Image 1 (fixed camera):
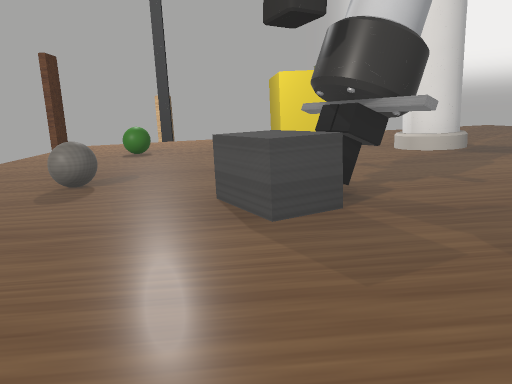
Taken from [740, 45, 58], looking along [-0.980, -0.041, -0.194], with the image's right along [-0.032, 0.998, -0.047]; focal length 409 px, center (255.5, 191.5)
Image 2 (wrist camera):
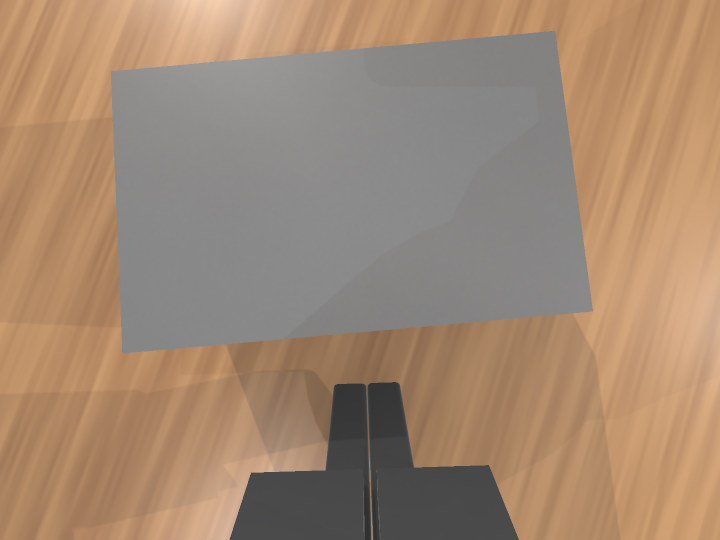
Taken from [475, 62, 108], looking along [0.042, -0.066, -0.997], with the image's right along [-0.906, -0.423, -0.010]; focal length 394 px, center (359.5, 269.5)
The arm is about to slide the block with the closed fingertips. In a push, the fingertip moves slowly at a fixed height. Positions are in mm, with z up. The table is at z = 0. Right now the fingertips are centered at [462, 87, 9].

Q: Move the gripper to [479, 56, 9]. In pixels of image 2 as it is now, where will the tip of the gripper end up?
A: [358, 274]

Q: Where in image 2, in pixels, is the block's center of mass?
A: [349, 216]

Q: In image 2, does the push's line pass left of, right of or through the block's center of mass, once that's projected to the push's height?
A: Through it

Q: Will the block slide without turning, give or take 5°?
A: Yes

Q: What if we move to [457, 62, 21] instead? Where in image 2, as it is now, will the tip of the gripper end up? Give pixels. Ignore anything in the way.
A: [437, 335]

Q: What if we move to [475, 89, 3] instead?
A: [319, 396]

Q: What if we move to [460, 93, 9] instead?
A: [367, 441]
